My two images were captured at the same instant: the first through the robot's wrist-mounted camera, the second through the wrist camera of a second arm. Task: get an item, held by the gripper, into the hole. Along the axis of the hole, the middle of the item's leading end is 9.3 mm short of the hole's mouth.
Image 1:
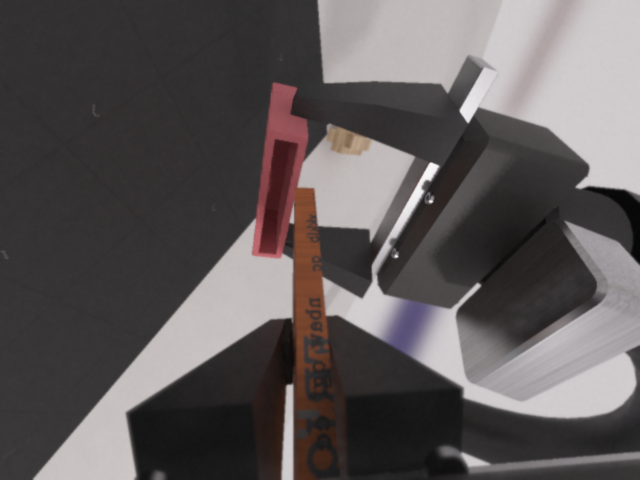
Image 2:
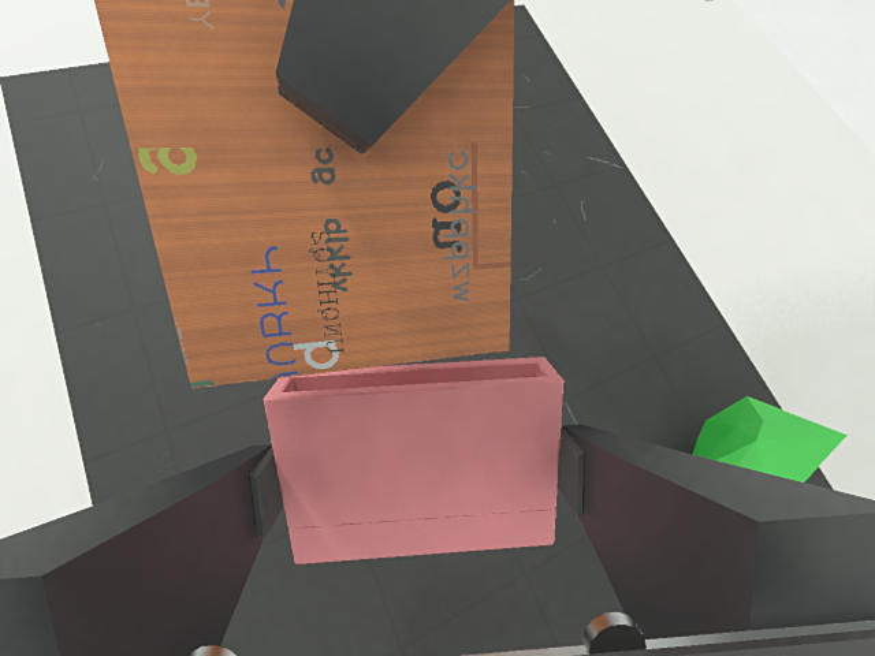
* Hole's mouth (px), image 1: (275, 207)
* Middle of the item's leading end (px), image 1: (301, 243)
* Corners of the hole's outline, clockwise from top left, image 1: (274, 139), (298, 144), (275, 254), (258, 252)
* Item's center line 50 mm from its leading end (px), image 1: (305, 365)
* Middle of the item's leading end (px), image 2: (361, 361)
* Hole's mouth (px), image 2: (415, 375)
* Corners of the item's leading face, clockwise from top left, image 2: (205, 373), (496, 339), (509, 351), (191, 389)
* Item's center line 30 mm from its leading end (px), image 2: (343, 194)
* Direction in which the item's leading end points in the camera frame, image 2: [0.04, 0.95, 0.31]
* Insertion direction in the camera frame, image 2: [0.04, 0.95, 0.31]
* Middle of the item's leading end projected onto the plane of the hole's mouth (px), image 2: (366, 405)
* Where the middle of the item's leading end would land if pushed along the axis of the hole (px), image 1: (301, 228)
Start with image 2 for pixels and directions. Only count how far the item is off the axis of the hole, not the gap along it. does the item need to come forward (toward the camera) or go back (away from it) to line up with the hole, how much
back, 12 mm
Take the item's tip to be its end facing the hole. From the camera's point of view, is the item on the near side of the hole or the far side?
The near side.
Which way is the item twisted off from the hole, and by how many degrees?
Counterclockwise, 9°
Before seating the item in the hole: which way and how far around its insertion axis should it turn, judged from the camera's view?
clockwise 9°
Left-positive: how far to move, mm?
-11 mm
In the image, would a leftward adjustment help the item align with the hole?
No
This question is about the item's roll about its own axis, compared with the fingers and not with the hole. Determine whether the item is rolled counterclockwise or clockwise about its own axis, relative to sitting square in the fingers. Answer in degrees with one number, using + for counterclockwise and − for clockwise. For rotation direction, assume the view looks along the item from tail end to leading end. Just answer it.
-5
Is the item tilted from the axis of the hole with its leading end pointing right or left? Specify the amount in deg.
0°
